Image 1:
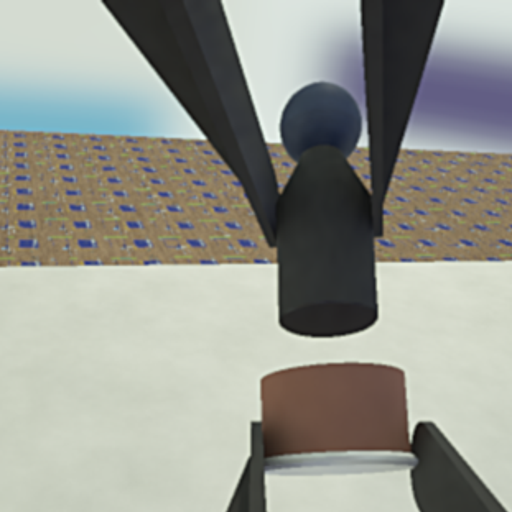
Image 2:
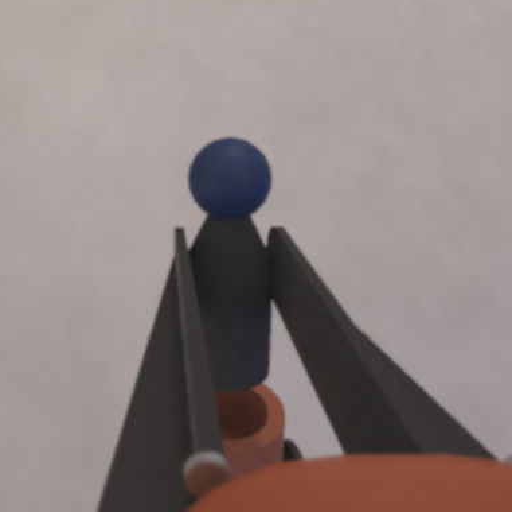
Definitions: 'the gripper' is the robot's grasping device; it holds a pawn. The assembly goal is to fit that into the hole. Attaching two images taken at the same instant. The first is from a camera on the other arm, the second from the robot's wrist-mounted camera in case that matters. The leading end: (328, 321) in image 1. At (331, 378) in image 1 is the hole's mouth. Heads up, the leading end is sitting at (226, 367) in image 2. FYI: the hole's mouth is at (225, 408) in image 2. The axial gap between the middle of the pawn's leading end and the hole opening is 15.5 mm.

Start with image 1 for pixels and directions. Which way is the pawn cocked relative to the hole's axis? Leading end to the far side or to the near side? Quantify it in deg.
5° to the near side
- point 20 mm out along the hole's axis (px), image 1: (327, 305)
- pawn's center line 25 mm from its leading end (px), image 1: (324, 236)
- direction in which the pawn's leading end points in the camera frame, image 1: [0.01, 0.97, -0.26]
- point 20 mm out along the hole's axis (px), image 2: (226, 354)
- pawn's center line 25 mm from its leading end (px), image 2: (227, 292)
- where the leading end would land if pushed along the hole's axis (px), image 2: (224, 408)
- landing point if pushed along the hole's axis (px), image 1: (331, 378)
